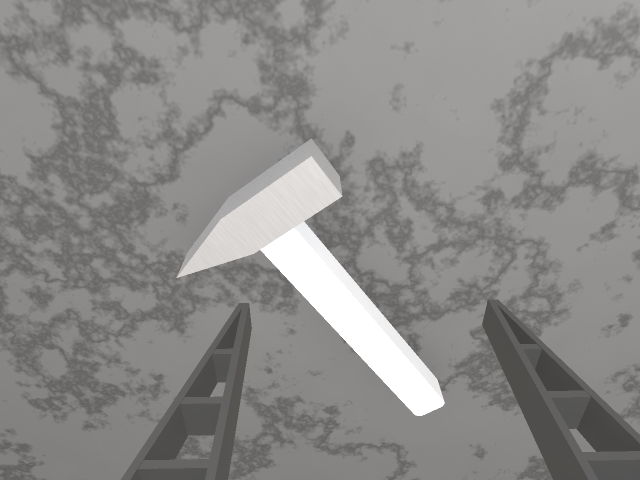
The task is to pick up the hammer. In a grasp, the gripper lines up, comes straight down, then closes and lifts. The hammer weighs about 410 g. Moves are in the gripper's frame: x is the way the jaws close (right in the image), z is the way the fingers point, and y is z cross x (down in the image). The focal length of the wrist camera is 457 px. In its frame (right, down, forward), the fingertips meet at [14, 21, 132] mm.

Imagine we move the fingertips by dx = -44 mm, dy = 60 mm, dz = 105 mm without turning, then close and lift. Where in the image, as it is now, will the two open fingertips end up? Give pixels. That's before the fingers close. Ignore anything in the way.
[201, 276] and [324, 274]

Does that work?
No.

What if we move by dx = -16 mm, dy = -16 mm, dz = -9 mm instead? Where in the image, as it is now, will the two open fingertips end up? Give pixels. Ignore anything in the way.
[176, 293] and [444, 289]

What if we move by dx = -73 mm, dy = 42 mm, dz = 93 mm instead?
[134, 261] and [268, 259]
